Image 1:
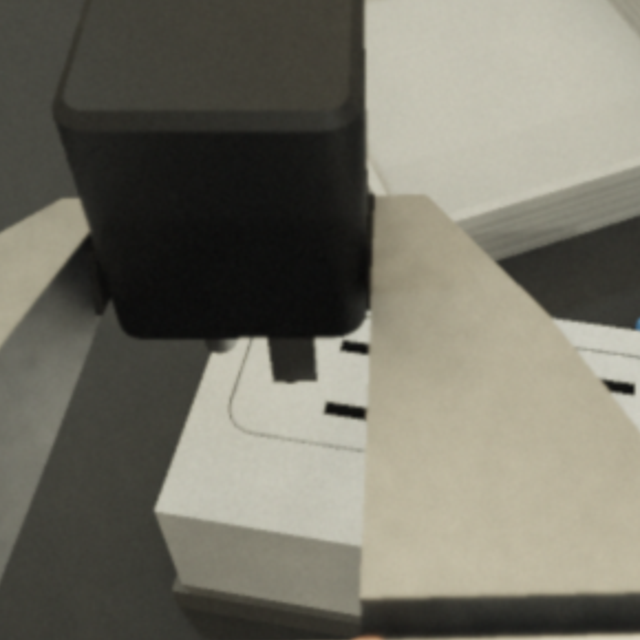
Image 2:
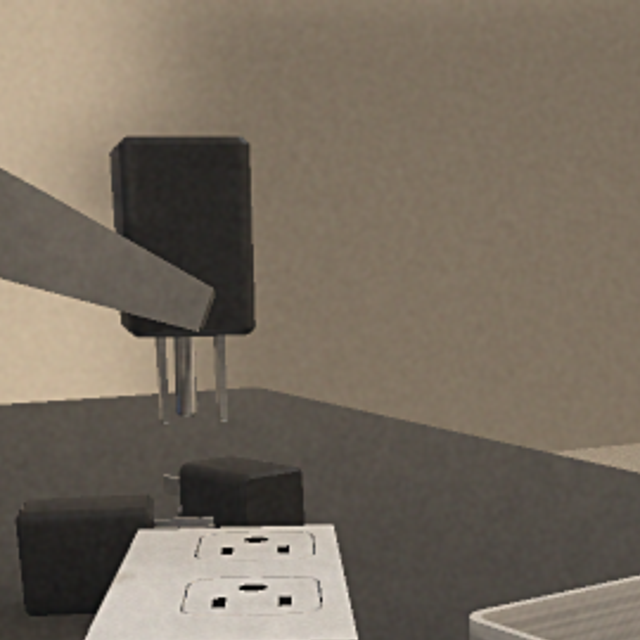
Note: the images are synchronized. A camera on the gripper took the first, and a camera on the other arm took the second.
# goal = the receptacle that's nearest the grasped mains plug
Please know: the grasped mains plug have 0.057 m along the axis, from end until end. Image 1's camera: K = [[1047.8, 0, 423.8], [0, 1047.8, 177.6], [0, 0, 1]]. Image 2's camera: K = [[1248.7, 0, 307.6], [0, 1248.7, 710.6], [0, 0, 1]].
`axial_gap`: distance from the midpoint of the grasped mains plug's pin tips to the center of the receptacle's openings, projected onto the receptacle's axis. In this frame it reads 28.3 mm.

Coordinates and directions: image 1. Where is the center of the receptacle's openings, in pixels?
[324, 374]

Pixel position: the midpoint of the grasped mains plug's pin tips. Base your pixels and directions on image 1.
[262, 341]

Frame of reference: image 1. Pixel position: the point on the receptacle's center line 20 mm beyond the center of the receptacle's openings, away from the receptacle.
[318, 305]

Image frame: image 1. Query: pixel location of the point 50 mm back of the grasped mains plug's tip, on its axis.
[223, 80]

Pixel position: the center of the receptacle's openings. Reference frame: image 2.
[255, 545]

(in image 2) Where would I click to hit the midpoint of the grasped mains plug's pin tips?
[190, 418]

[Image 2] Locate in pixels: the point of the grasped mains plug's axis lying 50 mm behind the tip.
[178, 175]

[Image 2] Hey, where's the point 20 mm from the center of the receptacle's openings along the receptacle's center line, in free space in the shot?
[252, 457]

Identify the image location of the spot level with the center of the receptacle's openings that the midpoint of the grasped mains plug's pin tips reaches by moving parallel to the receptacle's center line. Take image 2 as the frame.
[197, 542]

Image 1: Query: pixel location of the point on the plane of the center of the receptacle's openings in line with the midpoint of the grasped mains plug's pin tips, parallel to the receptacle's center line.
[279, 439]

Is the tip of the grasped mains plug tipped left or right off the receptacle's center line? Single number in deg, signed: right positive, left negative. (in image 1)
-1

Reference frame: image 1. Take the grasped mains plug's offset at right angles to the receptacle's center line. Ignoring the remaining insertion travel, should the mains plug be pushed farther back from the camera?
Yes.

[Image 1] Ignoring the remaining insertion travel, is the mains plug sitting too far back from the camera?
No.

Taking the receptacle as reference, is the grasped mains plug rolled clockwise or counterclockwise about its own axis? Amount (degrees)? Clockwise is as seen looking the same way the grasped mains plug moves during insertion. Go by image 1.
counterclockwise, 11°

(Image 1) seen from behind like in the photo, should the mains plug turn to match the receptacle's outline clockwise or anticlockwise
clockwise

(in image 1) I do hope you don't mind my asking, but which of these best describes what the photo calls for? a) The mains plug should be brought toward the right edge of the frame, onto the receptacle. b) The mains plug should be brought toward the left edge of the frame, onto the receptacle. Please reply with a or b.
a

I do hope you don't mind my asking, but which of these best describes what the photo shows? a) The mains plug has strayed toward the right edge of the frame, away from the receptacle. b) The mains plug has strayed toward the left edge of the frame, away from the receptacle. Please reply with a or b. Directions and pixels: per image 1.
b

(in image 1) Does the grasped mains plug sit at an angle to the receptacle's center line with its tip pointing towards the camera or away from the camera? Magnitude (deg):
0°

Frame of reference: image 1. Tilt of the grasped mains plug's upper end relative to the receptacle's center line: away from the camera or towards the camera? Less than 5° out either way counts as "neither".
neither

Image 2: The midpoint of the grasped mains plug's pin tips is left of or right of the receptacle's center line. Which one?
left

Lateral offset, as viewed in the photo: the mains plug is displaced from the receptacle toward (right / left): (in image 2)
Left
